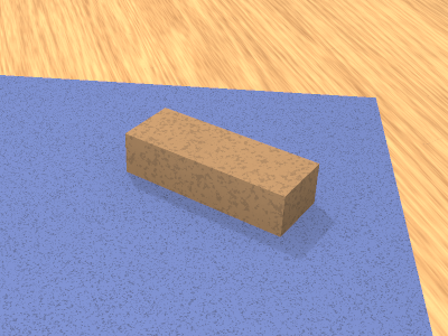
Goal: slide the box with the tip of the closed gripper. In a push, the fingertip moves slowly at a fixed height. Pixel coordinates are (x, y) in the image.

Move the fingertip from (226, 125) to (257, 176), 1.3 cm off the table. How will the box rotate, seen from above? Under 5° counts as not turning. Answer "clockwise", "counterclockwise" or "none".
clockwise
